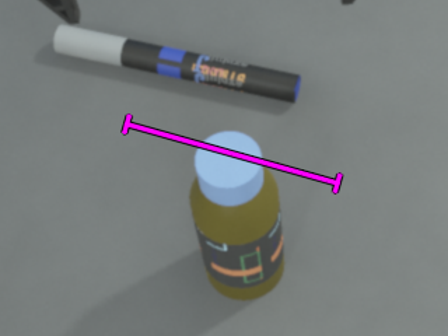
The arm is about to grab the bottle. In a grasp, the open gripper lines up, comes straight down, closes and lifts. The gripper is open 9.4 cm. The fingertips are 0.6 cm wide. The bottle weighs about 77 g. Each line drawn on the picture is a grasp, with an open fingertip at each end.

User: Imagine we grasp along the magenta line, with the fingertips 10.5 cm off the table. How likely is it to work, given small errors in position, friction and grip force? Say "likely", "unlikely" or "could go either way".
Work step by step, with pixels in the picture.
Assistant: Open fingertips: [126, 124] and [337, 183]
Way in: clear.
Between the pads: nothing. They close 0.4 cm short of it.
Answer: unlikely
